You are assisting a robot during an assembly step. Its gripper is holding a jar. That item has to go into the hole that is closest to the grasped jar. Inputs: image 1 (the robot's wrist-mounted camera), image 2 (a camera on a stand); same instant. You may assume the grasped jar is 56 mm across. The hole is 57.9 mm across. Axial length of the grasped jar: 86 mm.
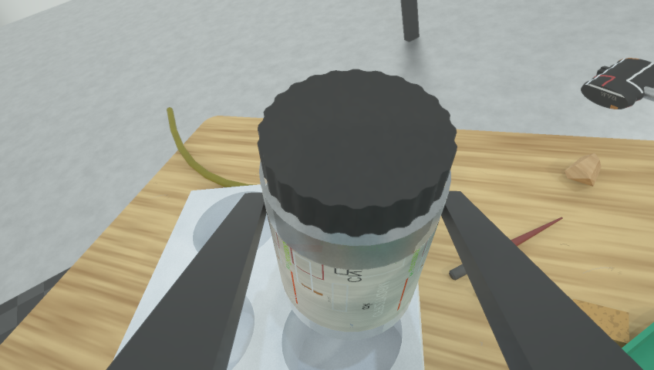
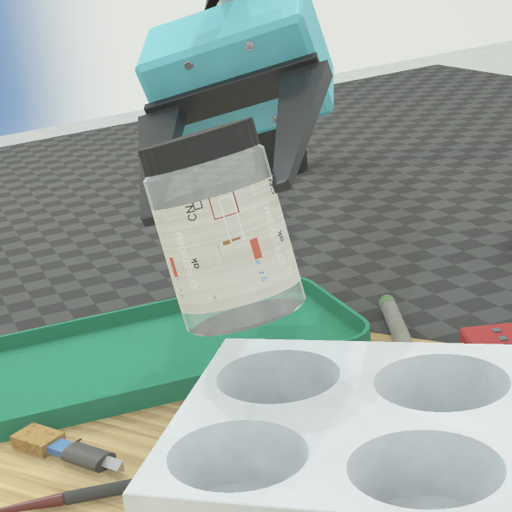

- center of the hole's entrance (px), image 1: (340, 331)
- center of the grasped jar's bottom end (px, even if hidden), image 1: (348, 276)
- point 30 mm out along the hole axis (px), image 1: (327, 298)
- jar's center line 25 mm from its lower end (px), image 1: (349, 246)
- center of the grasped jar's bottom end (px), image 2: (246, 316)
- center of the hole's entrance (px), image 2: (277, 375)
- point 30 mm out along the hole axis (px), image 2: (271, 316)
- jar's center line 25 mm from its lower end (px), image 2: (231, 264)
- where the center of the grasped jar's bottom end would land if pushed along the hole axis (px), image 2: (253, 382)
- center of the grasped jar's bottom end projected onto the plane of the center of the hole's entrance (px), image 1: (360, 314)

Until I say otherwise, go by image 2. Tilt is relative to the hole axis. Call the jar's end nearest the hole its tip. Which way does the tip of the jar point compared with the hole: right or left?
Right

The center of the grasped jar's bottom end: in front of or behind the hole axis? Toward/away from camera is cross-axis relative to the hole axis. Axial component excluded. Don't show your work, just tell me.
in front

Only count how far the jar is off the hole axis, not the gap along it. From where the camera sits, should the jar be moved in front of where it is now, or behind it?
behind

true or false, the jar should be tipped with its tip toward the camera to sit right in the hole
false

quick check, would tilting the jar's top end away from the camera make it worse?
yes
